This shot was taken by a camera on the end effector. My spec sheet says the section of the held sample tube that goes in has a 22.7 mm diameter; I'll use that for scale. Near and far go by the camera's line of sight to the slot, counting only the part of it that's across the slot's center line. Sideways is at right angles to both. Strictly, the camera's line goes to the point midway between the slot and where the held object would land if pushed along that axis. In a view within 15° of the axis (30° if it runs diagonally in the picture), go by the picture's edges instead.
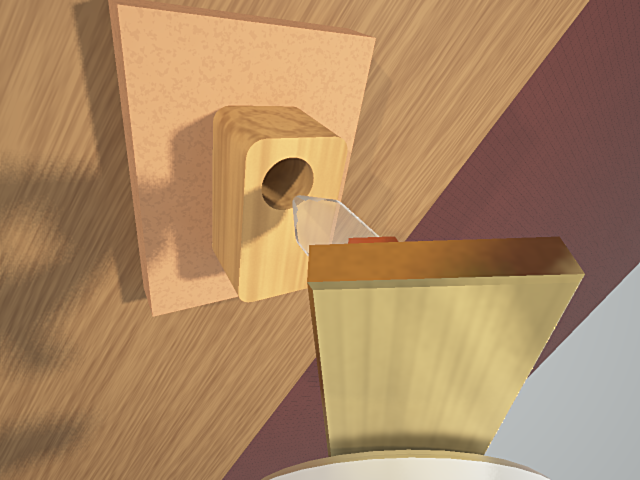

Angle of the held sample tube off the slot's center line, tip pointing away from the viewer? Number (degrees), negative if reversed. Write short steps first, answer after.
If it were straight, the held sample tube would be seen about 41° from end-on
It's seen about 39° from end-on
Its rear end leans 41 - 39 = 2° toward the viewer, so its tip points away from the viewer
Answer: 2
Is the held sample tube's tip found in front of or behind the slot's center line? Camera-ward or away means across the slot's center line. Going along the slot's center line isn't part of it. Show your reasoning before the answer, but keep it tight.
Tip at (298, 201), slot at (288, 184)
Gap along the axis ≈ 6.4 mm
Pushed straight in, it lands at (291, 194)
Its miss has a component of 9.1 px away from the viewer
Scale that way ≈ 1.89 px/mm
Offset = 9.1 / 1.89 = 4.8 mm
Answer: Behind
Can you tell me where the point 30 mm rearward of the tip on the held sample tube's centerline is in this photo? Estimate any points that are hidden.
(334, 239)
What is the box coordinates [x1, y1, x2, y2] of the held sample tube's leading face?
[292, 195, 304, 207]
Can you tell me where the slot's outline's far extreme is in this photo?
(303, 200)
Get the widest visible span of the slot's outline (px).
58 px
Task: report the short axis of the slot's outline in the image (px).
46 px
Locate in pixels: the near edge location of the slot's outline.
(271, 167)
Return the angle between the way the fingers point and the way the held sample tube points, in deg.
30°
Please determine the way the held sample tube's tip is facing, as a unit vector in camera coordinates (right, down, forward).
[-0.48, -0.55, 0.69]
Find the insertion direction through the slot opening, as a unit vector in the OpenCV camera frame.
[-0.50, -0.56, 0.66]
